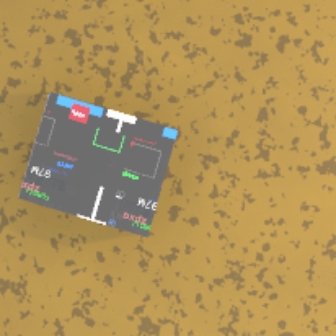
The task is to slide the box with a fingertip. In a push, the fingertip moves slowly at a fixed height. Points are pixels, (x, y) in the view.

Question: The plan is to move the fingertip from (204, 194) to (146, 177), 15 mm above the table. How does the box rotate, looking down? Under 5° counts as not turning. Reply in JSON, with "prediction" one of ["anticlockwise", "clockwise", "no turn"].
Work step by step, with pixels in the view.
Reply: In the view, it goes mostly left.
The center of mass is at (96, 163).
The push's line passes through the center of mass.
Pushing left, through the center of mass, slides it with almost no turn.
Answer: {"prediction": "no turn"}
